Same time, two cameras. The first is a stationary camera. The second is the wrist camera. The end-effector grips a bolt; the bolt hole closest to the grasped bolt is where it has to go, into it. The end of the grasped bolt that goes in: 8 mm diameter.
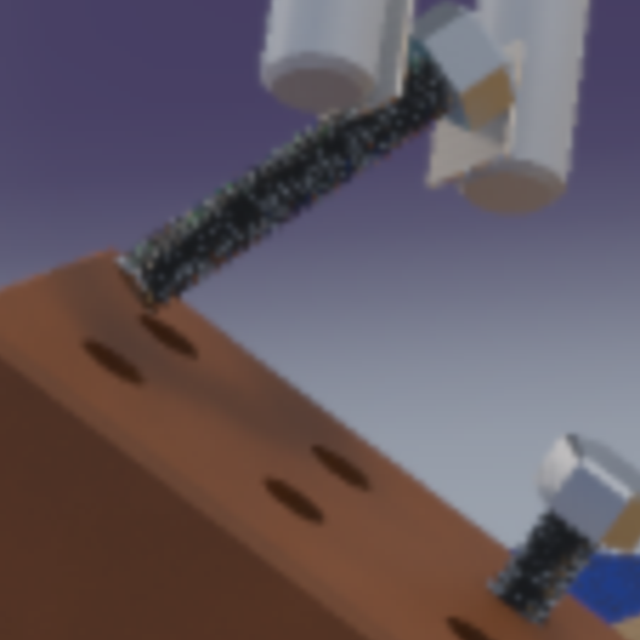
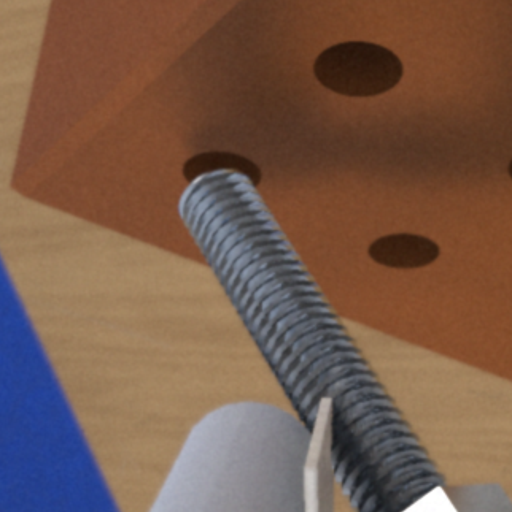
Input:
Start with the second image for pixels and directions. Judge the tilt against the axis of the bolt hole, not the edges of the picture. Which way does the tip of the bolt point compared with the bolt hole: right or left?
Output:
Left

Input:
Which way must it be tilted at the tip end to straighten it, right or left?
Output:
right

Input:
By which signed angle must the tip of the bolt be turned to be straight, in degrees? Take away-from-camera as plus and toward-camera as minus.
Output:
-15°

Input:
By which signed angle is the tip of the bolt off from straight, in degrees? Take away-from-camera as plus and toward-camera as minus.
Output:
+15°

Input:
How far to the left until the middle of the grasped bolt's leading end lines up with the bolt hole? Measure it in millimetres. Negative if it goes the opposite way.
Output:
-1

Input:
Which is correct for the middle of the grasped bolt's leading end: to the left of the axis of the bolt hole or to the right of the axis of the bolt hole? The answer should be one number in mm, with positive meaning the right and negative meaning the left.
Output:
-1

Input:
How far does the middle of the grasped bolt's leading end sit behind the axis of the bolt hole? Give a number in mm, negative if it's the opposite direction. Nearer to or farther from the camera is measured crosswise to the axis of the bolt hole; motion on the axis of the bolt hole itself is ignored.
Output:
-6

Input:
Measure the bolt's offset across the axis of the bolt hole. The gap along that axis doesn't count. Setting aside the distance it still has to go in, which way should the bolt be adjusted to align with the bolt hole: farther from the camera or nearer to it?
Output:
Farther
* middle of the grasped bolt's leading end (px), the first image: [134, 287]
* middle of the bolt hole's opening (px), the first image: [113, 362]
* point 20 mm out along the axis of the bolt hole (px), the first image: [212, 217]
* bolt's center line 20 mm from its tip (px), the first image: [278, 188]
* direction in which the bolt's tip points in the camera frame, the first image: [-0.82, 0.56, -0.11]
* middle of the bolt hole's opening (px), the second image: [222, 173]
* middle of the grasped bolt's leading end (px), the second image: [213, 196]
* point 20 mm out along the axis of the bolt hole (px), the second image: [203, 342]
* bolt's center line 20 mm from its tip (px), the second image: [303, 339]
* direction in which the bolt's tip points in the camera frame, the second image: [-0.48, -0.64, 0.60]
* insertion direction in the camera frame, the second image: [0.03, -0.84, 0.55]
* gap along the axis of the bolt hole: 7 mm
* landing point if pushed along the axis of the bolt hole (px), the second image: [220, 139]
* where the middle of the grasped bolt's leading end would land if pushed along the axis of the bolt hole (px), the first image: [100, 336]

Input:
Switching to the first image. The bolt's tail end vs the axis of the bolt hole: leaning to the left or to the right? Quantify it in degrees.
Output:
21° right

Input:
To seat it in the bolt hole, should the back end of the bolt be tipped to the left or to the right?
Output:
left

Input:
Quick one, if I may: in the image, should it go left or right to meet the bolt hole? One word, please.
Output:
right

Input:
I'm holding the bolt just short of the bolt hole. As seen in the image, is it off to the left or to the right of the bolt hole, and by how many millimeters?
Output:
To the left, 3 mm
